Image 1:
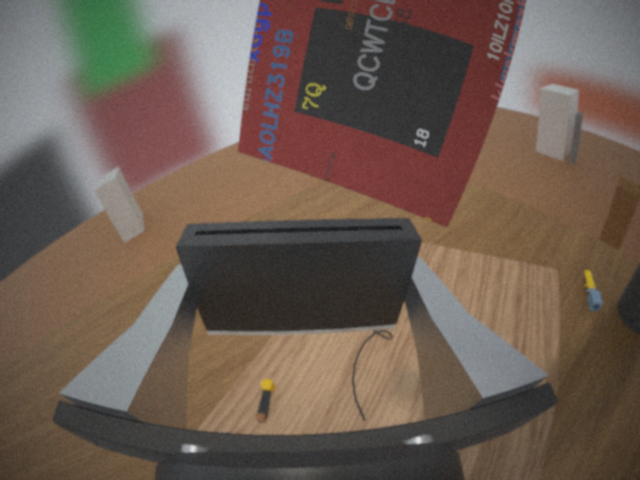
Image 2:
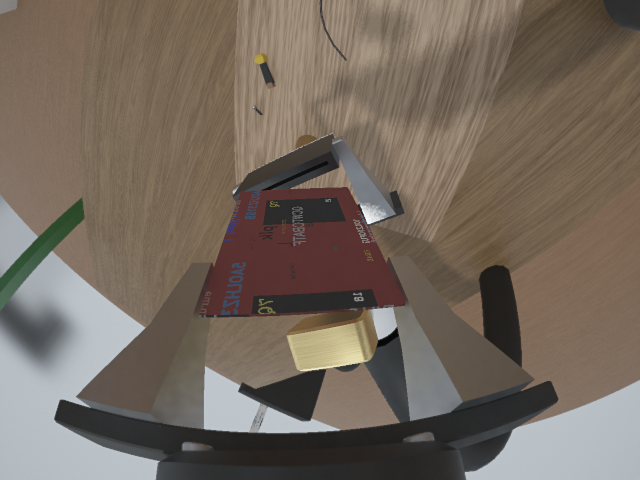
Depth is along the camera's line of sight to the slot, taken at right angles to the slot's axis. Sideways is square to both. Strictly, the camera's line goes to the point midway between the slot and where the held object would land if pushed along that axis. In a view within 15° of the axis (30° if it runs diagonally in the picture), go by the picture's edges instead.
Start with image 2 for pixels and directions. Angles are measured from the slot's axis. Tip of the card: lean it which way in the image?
Right

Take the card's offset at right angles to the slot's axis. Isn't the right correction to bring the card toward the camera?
No

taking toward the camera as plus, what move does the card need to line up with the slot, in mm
-5.3 mm

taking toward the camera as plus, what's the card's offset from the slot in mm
+5.3 mm

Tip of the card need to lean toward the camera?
Yes

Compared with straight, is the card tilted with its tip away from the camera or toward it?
It's tilted with its tip away from the camera.

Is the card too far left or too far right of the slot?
right

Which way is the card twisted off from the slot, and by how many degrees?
Clockwise, 26°

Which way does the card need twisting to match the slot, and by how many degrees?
Counterclockwise, 26°
